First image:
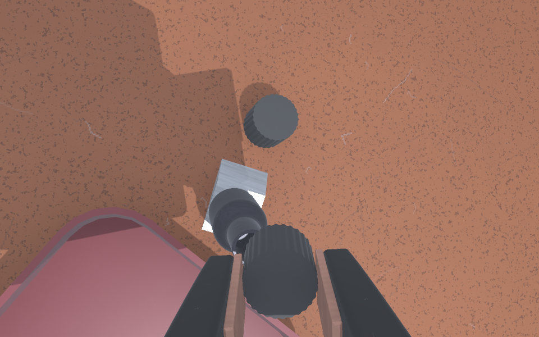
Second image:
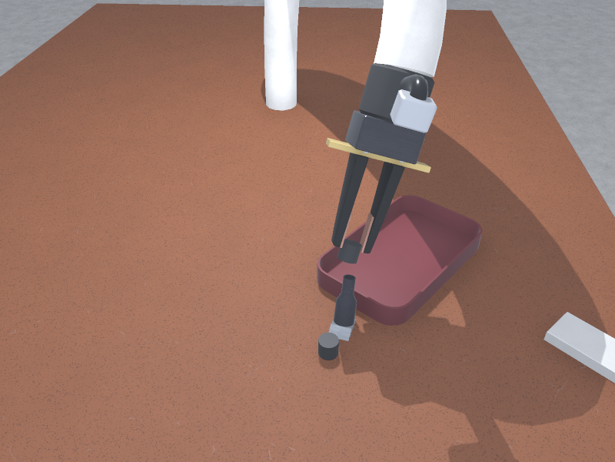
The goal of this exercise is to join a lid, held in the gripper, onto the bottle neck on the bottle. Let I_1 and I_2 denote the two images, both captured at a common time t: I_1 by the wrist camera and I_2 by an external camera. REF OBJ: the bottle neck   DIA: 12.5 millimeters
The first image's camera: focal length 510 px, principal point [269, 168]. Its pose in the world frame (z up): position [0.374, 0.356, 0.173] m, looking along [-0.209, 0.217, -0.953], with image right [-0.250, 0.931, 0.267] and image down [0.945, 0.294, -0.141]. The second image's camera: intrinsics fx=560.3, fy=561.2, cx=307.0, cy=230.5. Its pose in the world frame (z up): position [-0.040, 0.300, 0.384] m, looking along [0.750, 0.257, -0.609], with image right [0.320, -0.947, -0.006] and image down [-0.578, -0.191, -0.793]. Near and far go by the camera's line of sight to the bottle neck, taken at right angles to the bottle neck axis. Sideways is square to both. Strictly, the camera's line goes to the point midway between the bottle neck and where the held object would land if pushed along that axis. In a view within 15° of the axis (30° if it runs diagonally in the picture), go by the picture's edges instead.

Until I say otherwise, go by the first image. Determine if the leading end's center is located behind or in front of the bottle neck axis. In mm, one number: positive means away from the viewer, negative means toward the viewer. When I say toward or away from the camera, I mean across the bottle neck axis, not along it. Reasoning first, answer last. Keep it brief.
The first image: leading end at [278, 255], bottle neck at [250, 247]
The second image: leading end at [346, 259], bottle neck at [349, 277]
Let g be the gap along the axis, d the offset away from the first image's camera, and s the offset to the right in the first image
s ≈ 6.3 mm
In the first image it looks 5.7 mm out along the axis: 0.33 g + 0.94 d - 0.05 s = 5.7
In the second image it looks 16.4 mm out along the axis: 0.91 g + 0.34 d - 0.25 s = 16.4
Solving: g = 20.0 mm, d = -0.6 mm
Answer: -0.6
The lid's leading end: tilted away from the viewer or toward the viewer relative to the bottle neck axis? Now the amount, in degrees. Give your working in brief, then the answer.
Leading end at [278, 255]
10 mm back along its center line: [279, 270]
If it were straight, that would be at [285, 267]
The difference has a component of 0.1 px away from the viewer
At about 3.42 px/mm, that's 0.1 / 3.42 = 0.0 mm
Its back end leans asin(0.0 / 10) = 0° that way
Answer: 0°
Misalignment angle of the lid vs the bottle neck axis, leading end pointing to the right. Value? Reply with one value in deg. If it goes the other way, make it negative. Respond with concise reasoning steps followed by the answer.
Leading end at [278, 255]
10 mm back along its center line: [279, 270]
If it were straight, that would be at [285, 267]
The difference has a component of 7.2 px to the left
At about 3.67 px/mm, that's 7.2 / 3.67 = 2.0 mm
Its back end leans asin(2.0 / 10) = 12° that way, so its leading end points to the right
Answer: +12
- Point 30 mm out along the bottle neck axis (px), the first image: [266, 280]
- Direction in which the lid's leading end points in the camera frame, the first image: [-0.01, -0.24, 0.97]
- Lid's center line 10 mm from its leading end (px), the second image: [349, 250]
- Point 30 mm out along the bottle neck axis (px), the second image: [353, 249]
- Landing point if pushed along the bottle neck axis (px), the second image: [344, 278]
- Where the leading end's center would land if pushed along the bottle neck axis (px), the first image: [266, 236]
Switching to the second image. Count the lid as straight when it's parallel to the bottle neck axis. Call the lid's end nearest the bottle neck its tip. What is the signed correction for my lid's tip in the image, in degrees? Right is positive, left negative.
9°
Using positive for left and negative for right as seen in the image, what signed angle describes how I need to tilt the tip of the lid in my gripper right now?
-9°
